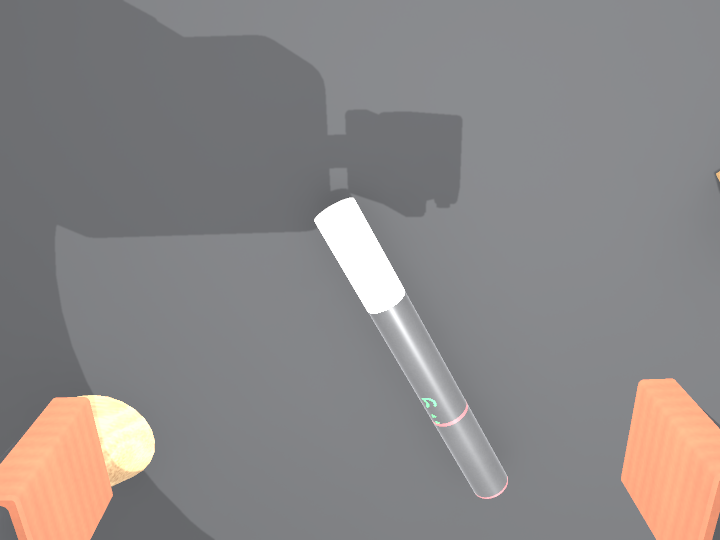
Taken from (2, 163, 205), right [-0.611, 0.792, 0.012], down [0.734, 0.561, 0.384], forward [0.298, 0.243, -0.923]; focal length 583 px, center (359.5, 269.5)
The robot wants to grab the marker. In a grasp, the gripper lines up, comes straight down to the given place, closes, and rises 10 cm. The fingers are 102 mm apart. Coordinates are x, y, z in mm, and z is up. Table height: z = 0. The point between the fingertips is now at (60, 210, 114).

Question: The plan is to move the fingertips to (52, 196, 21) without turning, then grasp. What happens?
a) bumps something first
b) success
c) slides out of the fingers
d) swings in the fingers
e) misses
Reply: e

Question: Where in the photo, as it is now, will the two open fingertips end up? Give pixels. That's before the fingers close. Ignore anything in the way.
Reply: (186, 225) and (494, 215)

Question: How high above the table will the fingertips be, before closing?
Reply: 21 mm
